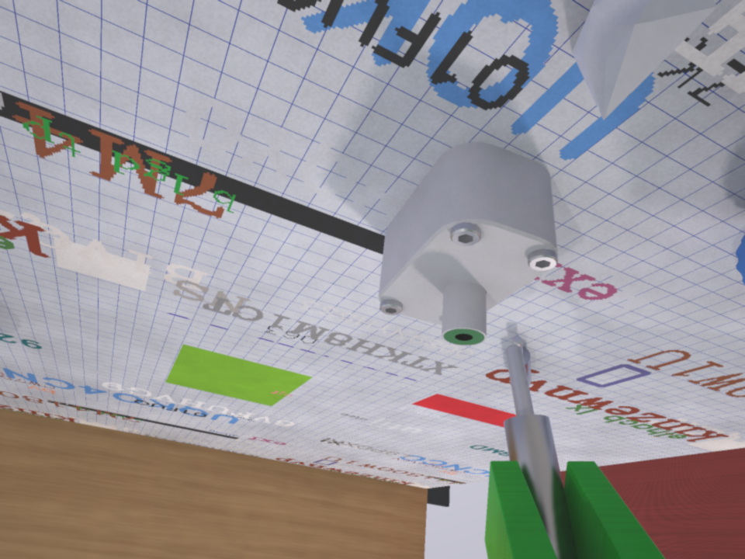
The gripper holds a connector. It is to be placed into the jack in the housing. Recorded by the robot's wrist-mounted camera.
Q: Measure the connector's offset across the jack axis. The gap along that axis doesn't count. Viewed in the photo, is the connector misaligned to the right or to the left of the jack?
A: Right
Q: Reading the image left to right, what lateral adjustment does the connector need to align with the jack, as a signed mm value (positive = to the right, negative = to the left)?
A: -12.2 mm
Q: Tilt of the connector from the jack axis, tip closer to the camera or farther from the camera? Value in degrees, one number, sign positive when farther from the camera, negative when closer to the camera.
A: 0
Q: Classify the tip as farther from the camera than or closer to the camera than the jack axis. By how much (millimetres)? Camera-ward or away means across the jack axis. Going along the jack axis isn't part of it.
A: 6.2 mm closer
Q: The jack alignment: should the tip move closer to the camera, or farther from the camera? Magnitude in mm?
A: 6.2 mm farther
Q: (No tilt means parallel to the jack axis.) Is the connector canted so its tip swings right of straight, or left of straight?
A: Left
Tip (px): (512,347)
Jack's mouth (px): (463,337)
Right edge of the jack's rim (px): (472,337)
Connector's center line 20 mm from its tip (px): (527,429)
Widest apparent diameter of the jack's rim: 18 px
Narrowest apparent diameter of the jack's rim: 7 px
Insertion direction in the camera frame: [0.11, -0.86, 0.49]
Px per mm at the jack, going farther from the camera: 1.5
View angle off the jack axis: 66 degrees
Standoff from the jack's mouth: 5.2 mm
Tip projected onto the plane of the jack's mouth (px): (512,327)
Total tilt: 7 degrees
